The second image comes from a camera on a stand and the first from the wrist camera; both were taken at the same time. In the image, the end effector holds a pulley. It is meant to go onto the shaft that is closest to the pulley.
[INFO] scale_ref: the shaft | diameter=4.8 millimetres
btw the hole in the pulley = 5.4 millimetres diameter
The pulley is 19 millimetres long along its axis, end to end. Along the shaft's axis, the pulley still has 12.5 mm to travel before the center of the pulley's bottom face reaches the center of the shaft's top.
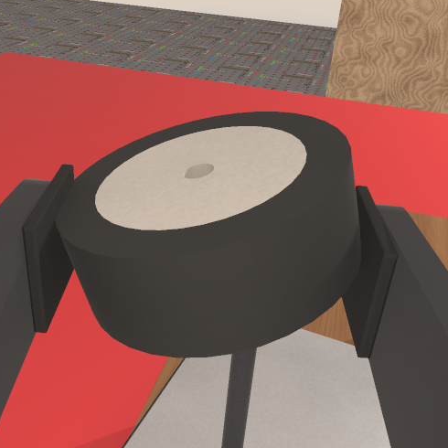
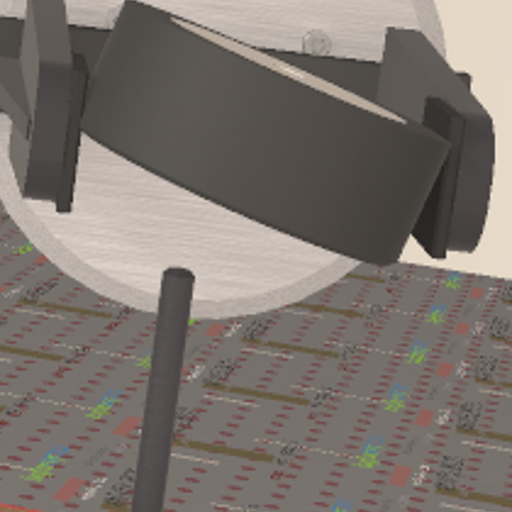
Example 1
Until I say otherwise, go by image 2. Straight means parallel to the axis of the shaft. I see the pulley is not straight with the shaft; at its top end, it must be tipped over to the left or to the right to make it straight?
It must be tipped to the left.
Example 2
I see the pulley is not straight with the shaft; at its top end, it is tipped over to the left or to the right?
It is tipped to the right.
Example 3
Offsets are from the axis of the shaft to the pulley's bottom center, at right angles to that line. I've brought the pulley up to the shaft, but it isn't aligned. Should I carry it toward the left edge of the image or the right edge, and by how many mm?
The left edge, 6.0 mm
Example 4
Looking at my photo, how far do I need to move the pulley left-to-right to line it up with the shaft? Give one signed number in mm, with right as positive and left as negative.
-6.0 mm
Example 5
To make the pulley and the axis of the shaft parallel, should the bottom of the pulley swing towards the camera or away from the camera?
away
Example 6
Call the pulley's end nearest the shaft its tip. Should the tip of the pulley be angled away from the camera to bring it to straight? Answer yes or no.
yes
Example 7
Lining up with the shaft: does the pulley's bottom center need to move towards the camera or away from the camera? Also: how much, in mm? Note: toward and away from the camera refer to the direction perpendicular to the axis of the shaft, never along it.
away, 3.0 mm
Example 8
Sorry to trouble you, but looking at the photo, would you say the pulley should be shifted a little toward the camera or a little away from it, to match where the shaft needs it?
away
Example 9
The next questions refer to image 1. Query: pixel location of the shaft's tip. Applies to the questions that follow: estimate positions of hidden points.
x=246, y=329
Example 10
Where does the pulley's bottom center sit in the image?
x=222, y=262
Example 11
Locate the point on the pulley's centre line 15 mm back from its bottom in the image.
x=204, y=192
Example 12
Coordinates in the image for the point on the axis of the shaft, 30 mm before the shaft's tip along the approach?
x=264, y=189
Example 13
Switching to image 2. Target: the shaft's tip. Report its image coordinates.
x=179, y=269
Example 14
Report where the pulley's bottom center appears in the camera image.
x=232, y=193
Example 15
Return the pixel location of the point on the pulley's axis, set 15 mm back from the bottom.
x=275, y=97
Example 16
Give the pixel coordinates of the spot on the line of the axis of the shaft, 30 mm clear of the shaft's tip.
x=207, y=64
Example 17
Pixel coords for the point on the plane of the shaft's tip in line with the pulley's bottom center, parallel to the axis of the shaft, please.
x=220, y=278
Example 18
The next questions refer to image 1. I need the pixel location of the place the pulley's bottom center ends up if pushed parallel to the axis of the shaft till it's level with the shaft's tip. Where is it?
x=217, y=315
